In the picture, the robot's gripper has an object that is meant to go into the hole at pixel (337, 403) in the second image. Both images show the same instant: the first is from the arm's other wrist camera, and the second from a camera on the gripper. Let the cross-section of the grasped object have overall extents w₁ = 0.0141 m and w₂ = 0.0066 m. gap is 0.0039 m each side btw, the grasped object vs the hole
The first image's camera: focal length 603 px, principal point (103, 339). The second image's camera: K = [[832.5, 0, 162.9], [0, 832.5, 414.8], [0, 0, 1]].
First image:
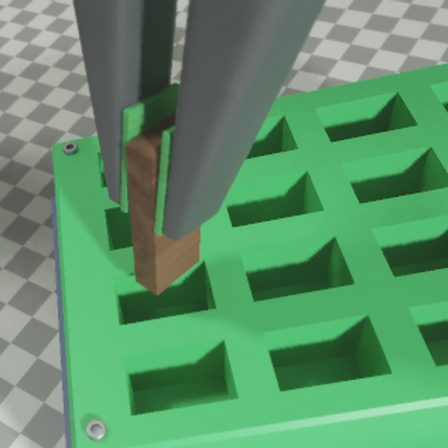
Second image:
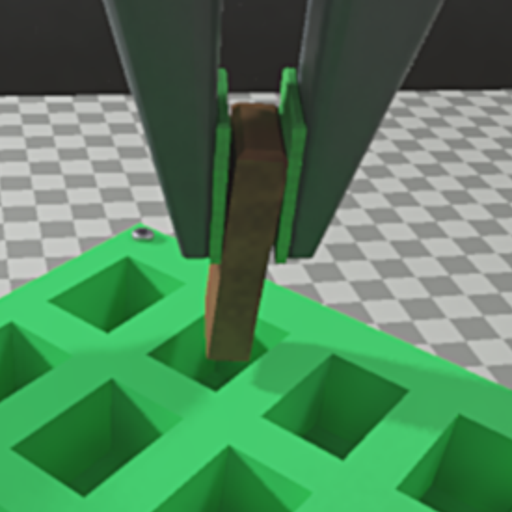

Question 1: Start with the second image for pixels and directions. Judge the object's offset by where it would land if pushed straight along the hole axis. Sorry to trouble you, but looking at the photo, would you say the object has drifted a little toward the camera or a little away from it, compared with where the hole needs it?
away
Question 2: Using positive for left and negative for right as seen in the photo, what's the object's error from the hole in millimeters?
+19 mm
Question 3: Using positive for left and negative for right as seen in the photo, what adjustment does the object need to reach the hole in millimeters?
-19 mm
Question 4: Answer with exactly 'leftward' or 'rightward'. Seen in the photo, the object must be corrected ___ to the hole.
rightward
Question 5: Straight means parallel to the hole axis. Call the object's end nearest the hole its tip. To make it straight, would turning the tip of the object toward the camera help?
Yes
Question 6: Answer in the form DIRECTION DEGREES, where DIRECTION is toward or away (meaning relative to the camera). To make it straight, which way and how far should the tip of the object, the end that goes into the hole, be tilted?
toward 6.6
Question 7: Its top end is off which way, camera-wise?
Toward the camera.
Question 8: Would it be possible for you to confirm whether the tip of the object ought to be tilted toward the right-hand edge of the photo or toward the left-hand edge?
It ought to be tilted toward the right-hand edge.
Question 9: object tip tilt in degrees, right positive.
-2.0
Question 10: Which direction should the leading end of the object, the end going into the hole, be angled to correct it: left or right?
right
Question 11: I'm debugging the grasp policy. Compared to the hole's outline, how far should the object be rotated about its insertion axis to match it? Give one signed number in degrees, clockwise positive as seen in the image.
39.1°
